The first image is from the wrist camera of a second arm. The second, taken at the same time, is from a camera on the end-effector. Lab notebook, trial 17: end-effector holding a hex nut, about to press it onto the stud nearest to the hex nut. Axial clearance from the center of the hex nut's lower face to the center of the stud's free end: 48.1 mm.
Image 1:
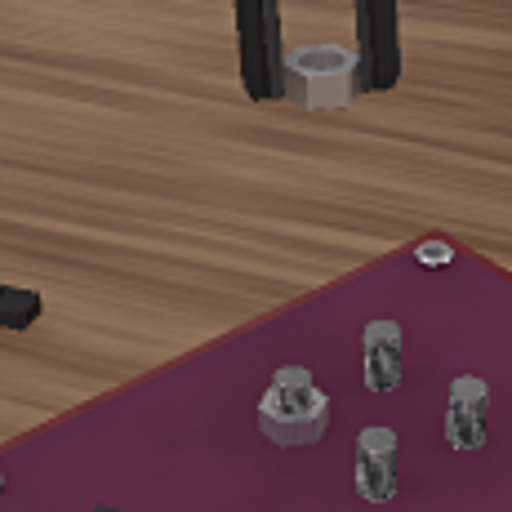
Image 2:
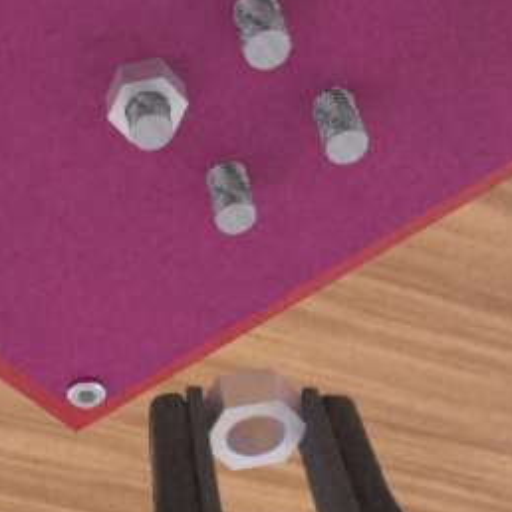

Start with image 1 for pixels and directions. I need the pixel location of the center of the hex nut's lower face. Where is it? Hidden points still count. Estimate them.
[322, 95]

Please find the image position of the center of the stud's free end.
[292, 376]

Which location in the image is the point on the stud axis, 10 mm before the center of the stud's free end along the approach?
[290, 324]

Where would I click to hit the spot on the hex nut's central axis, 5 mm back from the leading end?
[321, 61]

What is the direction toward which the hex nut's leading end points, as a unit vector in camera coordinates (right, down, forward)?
[0.04, 0.77, 0.64]

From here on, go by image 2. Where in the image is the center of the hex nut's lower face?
[247, 400]

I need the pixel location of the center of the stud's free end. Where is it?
[151, 133]

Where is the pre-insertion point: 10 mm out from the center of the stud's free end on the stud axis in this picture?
[159, 179]

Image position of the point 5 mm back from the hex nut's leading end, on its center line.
[255, 435]

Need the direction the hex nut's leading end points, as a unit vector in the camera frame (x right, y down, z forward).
[-0.08, -0.72, 0.69]

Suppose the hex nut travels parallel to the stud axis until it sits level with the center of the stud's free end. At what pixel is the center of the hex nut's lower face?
[192, 131]

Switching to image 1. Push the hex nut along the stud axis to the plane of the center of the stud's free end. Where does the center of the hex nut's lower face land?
[327, 375]
